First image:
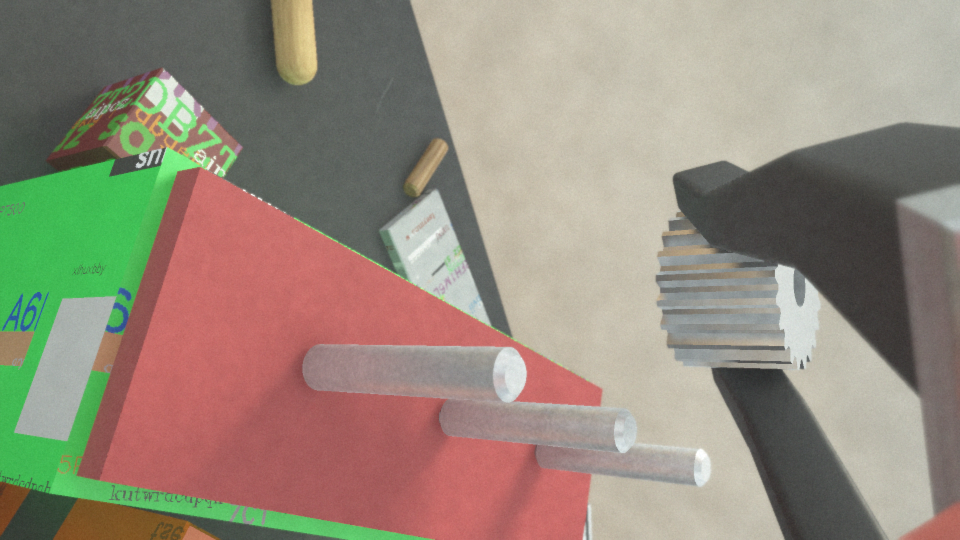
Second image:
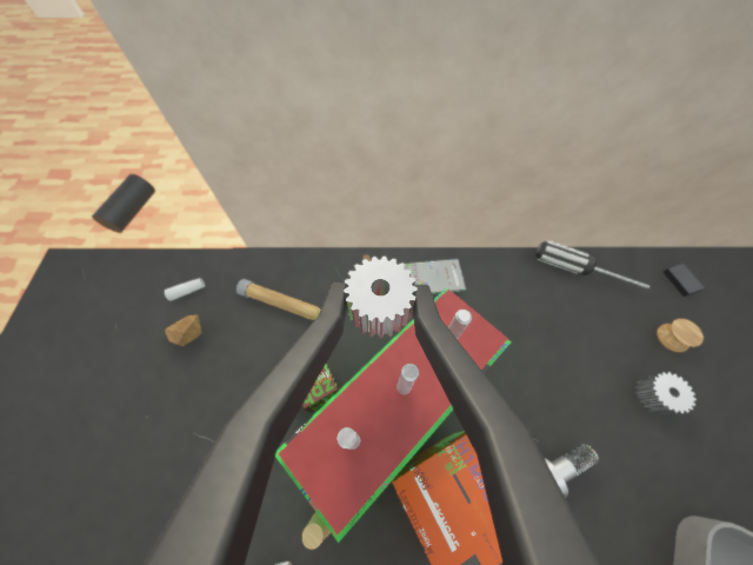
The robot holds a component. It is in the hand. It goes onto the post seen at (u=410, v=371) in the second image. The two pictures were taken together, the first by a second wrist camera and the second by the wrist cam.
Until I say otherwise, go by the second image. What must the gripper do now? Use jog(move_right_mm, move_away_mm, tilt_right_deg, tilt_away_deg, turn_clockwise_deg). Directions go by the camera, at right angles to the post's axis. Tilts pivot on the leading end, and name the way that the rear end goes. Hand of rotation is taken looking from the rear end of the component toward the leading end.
jog(20.0, -29.1, 0, 0, 0)
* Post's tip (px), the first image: (630, 431)
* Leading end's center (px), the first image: (687, 288)
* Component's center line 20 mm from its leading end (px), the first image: (784, 285)
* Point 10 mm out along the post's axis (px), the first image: (680, 435)
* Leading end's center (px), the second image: (379, 307)
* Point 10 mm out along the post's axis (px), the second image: (412, 366)
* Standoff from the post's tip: 3.5 mm
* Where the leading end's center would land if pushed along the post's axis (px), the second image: (379, 309)
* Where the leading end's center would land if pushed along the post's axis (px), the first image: (672, 288)
